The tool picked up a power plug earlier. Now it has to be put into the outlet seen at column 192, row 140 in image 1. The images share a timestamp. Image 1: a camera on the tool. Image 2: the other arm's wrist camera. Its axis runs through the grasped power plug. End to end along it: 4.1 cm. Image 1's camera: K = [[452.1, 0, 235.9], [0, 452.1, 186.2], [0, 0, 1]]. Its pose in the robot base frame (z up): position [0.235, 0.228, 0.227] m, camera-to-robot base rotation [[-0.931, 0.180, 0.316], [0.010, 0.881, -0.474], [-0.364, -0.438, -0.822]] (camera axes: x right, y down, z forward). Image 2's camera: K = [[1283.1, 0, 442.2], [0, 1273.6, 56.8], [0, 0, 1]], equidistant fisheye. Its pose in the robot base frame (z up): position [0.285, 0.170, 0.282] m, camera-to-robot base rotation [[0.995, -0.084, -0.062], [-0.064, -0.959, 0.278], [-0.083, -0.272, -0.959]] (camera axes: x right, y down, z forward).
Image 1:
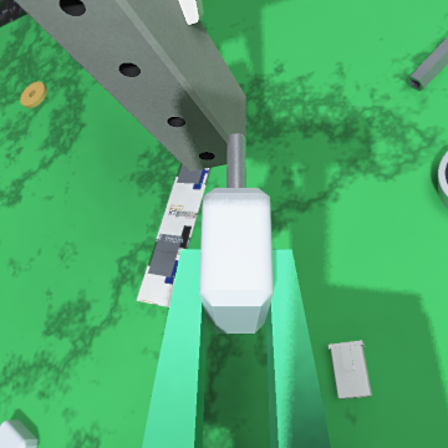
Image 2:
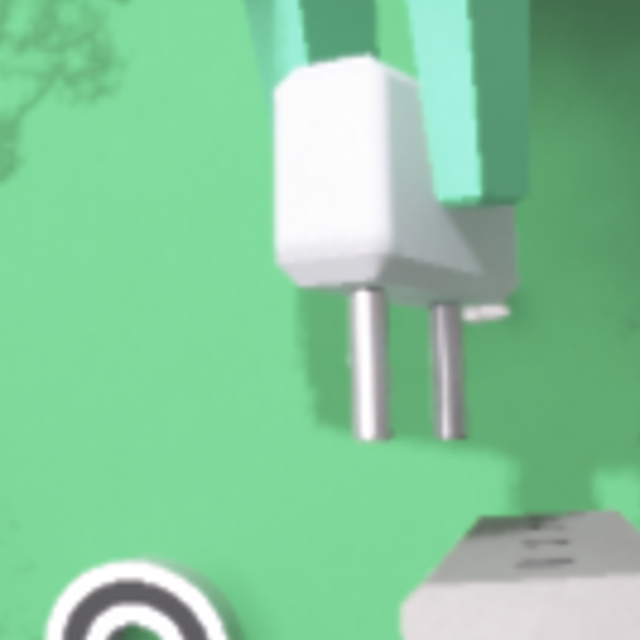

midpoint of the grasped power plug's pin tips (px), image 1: [236, 157]
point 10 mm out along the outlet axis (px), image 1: [191, 171]
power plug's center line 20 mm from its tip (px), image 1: [236, 230]
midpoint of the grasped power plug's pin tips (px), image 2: [414, 441]
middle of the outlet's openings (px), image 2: [545, 521]
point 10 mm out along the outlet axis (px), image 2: [541, 436]
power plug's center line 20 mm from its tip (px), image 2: [407, 268]
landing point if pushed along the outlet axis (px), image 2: [417, 528]
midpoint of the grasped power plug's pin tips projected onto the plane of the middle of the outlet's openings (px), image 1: [236, 124]
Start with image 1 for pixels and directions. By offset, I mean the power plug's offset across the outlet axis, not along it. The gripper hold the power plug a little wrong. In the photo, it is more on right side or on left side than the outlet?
Right side
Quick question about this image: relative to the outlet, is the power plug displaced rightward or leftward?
It's displaced rightward.
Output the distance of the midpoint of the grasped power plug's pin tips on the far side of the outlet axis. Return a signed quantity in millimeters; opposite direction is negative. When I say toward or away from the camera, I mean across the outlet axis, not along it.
-8
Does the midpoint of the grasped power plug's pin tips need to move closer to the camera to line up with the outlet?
no
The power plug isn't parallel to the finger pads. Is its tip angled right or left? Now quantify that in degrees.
0°
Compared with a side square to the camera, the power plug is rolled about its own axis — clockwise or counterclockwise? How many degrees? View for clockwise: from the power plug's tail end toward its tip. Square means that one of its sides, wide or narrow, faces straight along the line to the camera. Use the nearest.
0°
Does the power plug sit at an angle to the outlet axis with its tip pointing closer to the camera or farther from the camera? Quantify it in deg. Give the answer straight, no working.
0°
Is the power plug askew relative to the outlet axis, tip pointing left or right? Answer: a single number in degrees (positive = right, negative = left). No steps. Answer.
0
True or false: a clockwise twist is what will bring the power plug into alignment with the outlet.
False
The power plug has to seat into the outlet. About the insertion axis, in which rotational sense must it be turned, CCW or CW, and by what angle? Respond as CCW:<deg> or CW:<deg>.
CCW:22
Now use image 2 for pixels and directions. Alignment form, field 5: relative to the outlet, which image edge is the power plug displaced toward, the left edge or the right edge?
Left edge
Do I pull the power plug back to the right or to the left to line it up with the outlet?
right
